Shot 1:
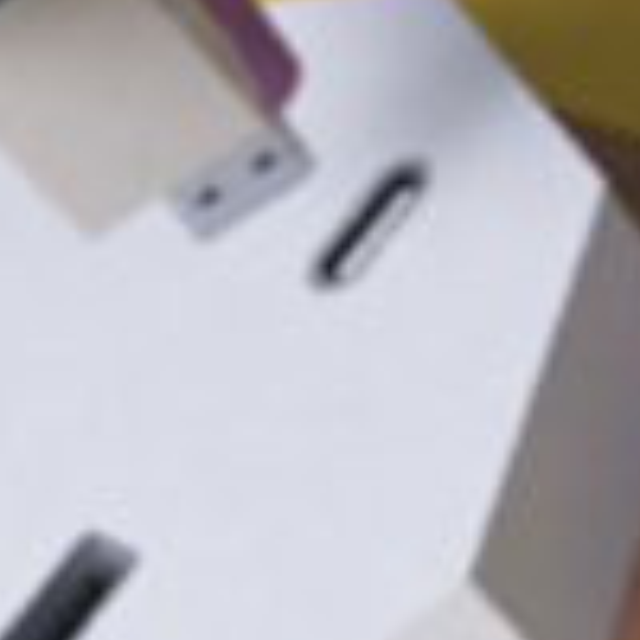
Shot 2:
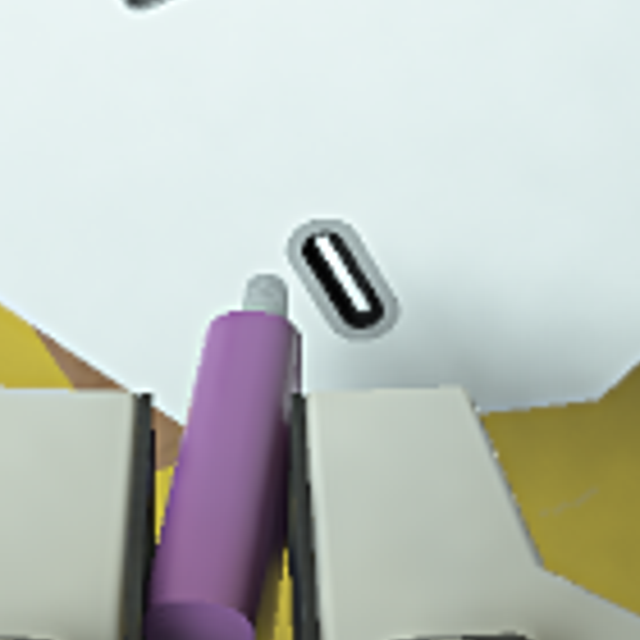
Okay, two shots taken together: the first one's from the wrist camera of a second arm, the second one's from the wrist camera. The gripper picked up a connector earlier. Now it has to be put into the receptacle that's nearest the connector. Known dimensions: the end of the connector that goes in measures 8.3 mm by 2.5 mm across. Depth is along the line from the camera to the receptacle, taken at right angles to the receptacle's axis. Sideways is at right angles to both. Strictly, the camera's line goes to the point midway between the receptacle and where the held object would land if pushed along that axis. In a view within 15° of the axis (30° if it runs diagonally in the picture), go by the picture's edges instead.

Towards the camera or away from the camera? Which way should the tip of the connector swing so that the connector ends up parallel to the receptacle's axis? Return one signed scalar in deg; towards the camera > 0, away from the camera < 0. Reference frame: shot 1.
7
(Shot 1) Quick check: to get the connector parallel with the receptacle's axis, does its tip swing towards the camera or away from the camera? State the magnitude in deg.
7° towards
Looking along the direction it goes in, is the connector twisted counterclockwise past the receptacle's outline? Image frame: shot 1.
No.
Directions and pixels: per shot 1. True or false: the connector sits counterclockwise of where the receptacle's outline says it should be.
False.
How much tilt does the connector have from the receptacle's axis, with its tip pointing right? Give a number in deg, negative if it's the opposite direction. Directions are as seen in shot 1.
-2
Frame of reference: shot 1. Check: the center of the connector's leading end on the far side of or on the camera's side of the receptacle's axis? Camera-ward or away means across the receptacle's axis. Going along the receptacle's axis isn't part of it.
Camera's side
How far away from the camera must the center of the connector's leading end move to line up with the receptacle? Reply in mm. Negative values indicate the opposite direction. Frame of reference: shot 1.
4.7
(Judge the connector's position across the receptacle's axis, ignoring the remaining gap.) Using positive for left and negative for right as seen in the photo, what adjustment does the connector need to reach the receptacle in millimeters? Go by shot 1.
-4.1 mm
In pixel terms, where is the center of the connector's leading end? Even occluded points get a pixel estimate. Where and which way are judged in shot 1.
x=255, y=200
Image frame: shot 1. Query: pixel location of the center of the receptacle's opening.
x=369, y=225
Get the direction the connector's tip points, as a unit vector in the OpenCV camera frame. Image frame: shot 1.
[0.30, 0.59, 0.75]
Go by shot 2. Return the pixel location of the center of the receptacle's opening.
x=343, y=280
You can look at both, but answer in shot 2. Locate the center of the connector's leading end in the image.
x=266, y=324
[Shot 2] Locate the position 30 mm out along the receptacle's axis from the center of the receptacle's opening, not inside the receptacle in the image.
x=373, y=567
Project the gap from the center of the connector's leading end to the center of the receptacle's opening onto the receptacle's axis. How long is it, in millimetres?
10.2 mm
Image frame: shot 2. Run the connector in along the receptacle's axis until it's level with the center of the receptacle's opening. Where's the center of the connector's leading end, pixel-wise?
x=263, y=239
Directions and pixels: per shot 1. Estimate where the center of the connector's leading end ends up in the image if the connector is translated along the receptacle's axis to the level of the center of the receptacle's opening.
x=347, y=306
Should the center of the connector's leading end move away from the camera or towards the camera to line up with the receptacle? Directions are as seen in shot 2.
Away
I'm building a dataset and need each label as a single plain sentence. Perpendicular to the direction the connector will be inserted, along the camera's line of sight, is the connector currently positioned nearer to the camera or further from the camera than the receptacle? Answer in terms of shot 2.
It is positioned nearer to the camera.
